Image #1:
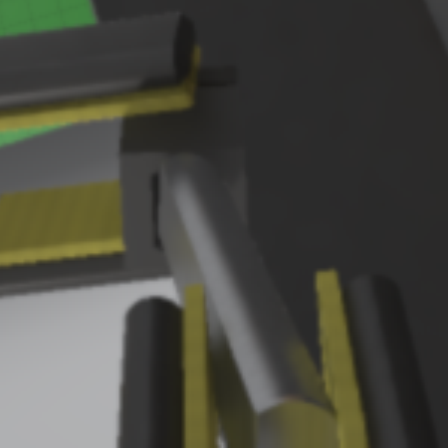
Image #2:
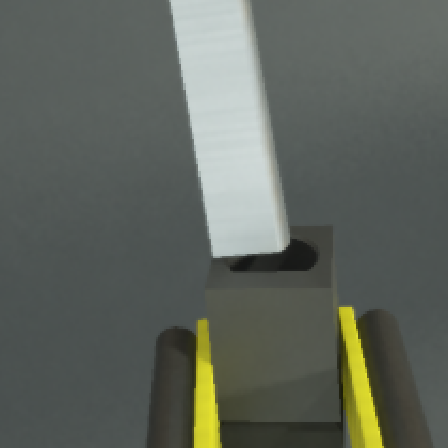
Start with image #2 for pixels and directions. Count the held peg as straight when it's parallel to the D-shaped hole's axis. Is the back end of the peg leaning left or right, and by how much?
Left, 5°
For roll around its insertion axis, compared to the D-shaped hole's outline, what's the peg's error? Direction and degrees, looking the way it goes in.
Clockwise 5°
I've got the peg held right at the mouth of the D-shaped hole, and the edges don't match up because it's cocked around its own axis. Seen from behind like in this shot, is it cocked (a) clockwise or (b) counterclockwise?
a
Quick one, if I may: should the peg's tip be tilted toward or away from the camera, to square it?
Away
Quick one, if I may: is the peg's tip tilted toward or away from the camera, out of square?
Toward
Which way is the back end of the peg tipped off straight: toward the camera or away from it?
The back end is tipped away from the camera.
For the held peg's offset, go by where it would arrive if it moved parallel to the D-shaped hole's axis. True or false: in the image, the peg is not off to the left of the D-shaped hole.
False
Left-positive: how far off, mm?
2 mm
